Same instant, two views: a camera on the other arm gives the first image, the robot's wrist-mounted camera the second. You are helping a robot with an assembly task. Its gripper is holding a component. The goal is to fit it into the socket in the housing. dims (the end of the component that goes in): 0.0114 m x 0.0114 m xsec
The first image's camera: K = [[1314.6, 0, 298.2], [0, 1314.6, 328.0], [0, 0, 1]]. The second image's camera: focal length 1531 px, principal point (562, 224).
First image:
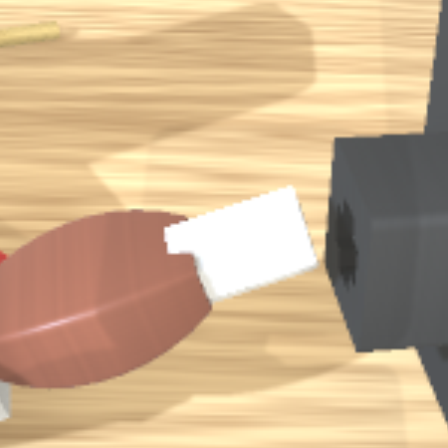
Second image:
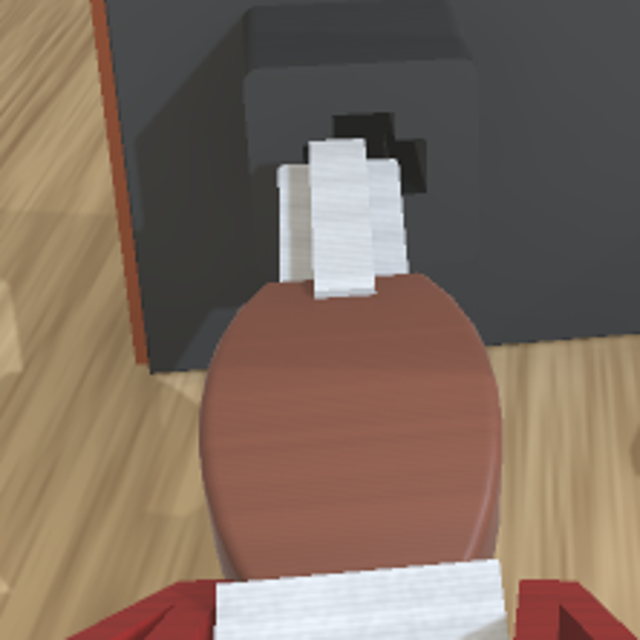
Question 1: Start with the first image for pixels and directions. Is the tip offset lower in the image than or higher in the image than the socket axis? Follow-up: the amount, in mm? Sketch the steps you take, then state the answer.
Tip at (306, 226), socket at (346, 244)
Gap along the axis ≈ 5.3 mm
Pushed straight in, it lands at (342, 224)
Its miss has a component of 20.4 px toward the top of the picture
Scale that way ≈ 7.03 px/mm
Offset = 20.4 / 7.03 = 2.9 mm
Answer: higher, 2.9 mm

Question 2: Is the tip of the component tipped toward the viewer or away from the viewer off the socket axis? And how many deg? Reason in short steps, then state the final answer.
If it were straight, the component would be seen about 78° from end-on
It's seen about 91° from end-on
Its back end leans 91 - 78 = 13° away from the viewer, so its tip points toward the viewer
Answer: toward, 13 degrees

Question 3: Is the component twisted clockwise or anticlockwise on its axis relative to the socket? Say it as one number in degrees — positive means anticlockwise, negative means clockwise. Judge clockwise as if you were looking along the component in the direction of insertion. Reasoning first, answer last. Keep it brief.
Across its tip, its midline runs from (295, 196) to (316, 255)
Matched to the socket, that would run from (296, 197) to (316, 255)
So it's rolled about 1° anticlockwise
Answer: 1

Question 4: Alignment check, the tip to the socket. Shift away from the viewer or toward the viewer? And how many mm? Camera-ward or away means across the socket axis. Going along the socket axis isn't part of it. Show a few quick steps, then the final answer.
The first image: tip at (306, 226), socket at (346, 244)
The second image: tip at (339, 180), socket at (365, 169)
Let g be the gap along the axis, d the offset away from the first image's camera, and s the offset downward in the first image
s ≈ -2.9 mm
In the first image it looks 5.5 mm out along the axis: 0.97 g + 0.23 d = 5.5
In the second image it looks -2.6 mm across the axis (right is positive): -0.88 d + 0.47 s = -2.6
Solving: g = 5.3 mm, d = 1.4 mm
Answer: toward, 1.4 mm

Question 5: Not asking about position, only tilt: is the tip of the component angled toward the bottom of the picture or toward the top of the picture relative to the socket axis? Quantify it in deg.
up, 14 degrees

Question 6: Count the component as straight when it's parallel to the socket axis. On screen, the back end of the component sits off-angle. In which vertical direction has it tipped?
Down
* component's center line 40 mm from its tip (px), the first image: (42, 314)
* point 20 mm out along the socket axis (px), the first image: (206, 254)
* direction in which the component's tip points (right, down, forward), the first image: [0.95, -0.31, -0.05]
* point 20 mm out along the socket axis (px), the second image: (382, 264)
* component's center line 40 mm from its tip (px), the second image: (358, 533)
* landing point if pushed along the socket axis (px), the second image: (336, 157)
